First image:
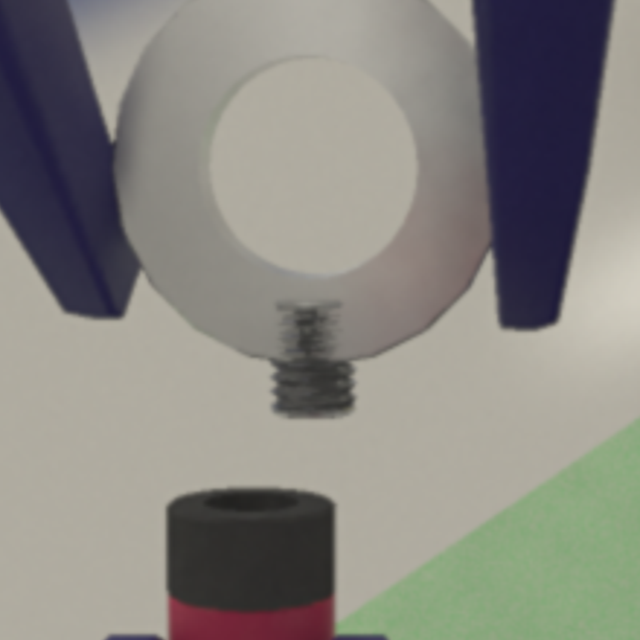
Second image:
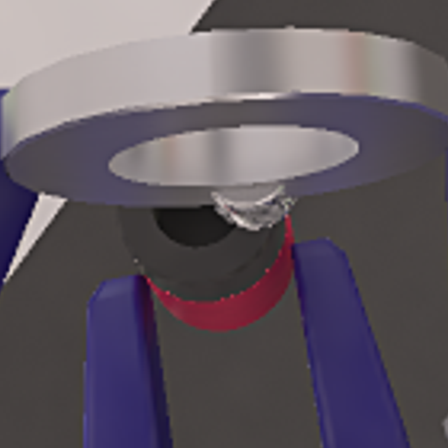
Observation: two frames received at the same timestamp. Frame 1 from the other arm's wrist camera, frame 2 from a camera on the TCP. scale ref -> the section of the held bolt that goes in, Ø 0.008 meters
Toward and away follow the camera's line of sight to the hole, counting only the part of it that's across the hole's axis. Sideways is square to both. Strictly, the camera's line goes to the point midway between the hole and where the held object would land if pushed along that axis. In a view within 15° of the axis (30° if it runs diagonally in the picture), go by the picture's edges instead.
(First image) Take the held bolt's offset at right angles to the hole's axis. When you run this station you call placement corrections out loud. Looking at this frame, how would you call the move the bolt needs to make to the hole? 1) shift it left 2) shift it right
1
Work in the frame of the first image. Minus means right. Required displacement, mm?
6 mm
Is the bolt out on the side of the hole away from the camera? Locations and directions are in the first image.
No
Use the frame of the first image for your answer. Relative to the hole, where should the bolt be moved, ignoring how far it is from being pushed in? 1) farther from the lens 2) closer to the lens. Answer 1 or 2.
1
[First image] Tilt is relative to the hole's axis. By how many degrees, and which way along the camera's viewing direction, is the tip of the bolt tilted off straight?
3° away from the camera
